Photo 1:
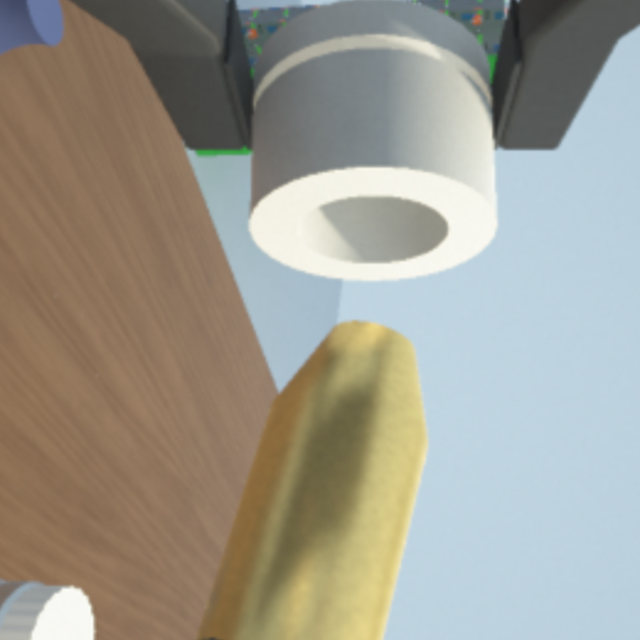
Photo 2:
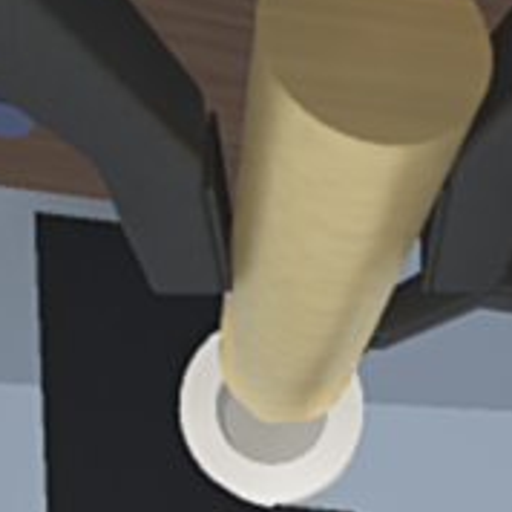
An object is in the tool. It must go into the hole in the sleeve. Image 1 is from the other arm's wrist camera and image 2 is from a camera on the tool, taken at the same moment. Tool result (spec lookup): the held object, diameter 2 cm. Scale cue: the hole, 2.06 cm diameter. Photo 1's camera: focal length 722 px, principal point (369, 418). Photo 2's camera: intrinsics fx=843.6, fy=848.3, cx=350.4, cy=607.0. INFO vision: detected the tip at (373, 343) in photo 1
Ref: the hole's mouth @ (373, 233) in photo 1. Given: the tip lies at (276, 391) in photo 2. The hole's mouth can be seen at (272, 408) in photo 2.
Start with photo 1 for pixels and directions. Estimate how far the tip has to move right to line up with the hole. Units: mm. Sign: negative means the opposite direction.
0.1
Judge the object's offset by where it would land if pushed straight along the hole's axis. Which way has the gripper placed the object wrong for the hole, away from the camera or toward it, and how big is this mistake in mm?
Toward the camera, 1.8 mm.
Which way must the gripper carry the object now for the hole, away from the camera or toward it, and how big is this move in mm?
Away from the camera, 1.8 mm.
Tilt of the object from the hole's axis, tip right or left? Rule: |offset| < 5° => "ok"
right
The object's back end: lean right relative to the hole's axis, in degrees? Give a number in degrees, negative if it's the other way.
-15
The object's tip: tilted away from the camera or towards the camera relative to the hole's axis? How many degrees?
away, 9°
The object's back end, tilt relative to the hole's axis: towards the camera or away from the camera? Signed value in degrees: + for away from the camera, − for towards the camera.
-9
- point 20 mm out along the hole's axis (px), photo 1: (374, 375)
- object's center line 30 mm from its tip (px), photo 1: (309, 570)
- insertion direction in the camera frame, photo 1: [-0.01, -0.98, 0.20]
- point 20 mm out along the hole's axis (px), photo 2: (263, 387)
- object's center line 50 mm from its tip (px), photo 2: (332, 194)
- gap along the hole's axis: 16.2 mm
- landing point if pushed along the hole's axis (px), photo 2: (281, 408)
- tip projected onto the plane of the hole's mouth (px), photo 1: (372, 227)
